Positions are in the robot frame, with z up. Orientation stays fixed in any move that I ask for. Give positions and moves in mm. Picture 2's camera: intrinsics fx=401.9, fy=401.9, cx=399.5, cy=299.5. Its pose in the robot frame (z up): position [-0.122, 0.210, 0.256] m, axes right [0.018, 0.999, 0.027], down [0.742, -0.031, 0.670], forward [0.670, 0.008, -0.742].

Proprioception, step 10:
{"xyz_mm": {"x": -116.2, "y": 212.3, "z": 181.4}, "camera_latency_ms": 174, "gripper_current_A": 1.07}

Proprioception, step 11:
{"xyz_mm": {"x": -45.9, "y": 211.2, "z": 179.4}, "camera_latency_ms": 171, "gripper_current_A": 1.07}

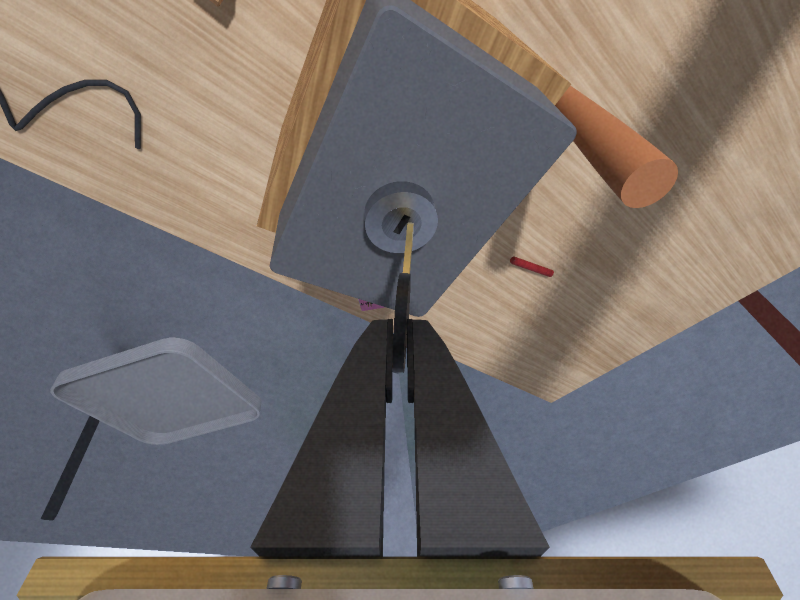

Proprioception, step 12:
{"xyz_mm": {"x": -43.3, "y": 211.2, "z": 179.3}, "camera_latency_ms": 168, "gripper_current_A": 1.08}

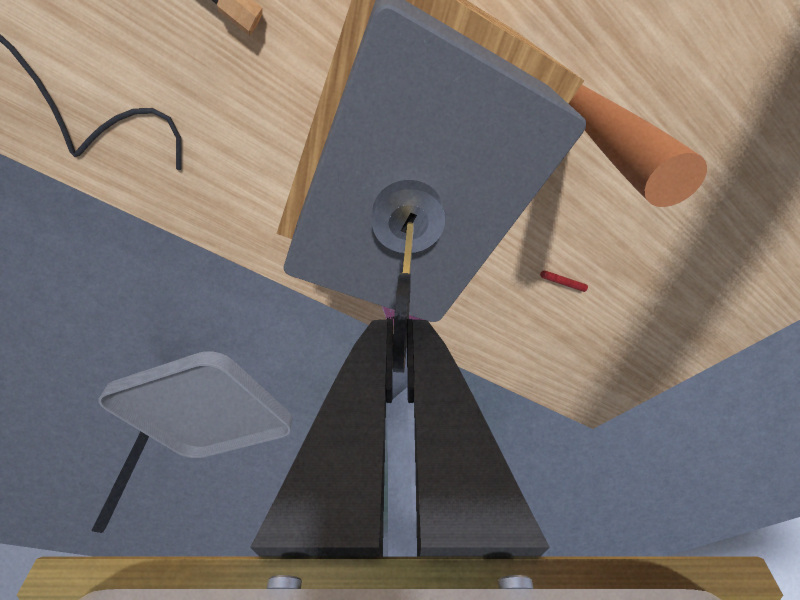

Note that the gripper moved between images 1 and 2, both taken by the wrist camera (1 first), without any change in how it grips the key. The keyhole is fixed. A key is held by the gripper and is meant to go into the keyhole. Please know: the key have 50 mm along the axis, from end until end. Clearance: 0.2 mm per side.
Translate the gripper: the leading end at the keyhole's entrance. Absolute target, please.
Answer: {"x": -43.7, "y": 210.5, "z": 178.8}
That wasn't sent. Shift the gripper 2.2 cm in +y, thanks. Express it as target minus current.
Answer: {"x": 0.0, "y": 22.0, "z": 0.0}
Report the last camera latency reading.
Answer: 168 ms
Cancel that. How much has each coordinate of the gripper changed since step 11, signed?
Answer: {"x": 2.6, "y": 0.0, "z": -0.1}
